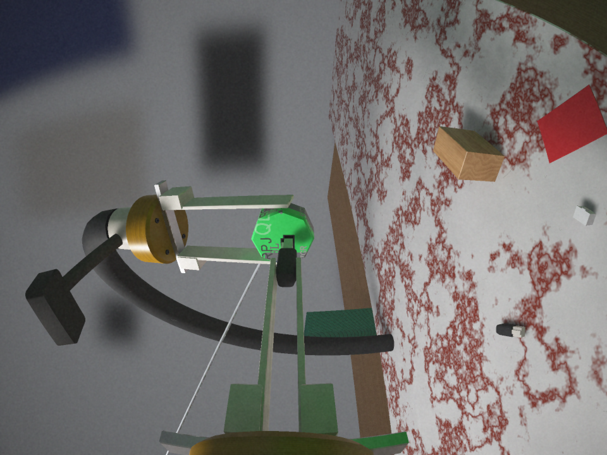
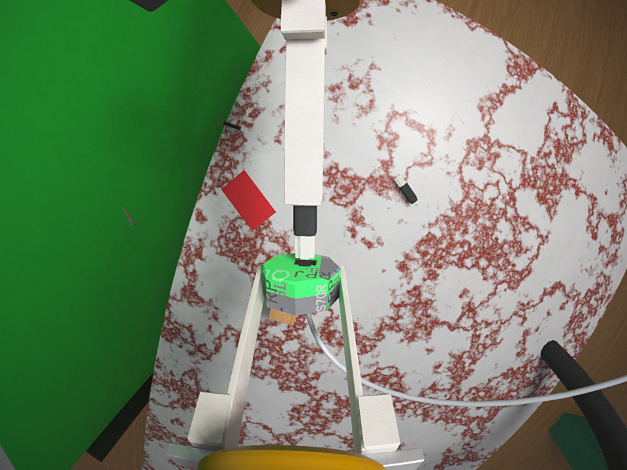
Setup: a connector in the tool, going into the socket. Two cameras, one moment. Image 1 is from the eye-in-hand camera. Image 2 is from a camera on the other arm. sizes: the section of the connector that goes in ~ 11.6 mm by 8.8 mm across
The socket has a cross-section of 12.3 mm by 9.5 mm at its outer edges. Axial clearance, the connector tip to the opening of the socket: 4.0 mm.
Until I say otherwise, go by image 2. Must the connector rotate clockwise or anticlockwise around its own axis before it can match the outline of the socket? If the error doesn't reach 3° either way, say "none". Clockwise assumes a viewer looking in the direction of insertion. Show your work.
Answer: Across its tip, its midline runs from (296, 256) to (314, 256)
Matched to the socket, that would run from (296, 256) to (314, 256)
So it's rolled about 0°
=> none
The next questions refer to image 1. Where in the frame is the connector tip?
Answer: (288, 244)
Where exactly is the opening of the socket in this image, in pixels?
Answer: (288, 242)
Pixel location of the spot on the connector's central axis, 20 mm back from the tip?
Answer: (287, 259)
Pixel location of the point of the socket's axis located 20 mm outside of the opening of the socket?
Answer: (287, 256)
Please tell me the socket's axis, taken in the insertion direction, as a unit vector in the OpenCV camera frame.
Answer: [0.00, -0.47, 0.88]
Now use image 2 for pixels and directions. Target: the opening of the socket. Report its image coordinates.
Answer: (305, 262)
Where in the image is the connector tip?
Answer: (305, 256)
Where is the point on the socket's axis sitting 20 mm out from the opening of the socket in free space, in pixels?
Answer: (305, 231)
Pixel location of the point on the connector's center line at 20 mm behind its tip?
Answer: (305, 225)
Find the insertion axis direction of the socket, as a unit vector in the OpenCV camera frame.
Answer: [-0.01, 0.96, 0.30]
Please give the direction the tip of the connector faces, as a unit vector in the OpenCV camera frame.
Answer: [0.00, 0.95, 0.30]
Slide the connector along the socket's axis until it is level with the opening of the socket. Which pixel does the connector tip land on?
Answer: (305, 262)
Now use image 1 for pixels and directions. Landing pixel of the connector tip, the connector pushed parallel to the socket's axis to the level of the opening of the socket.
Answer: (288, 242)
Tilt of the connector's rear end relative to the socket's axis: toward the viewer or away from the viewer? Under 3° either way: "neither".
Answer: neither
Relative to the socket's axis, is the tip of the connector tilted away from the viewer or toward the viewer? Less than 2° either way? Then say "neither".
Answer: neither
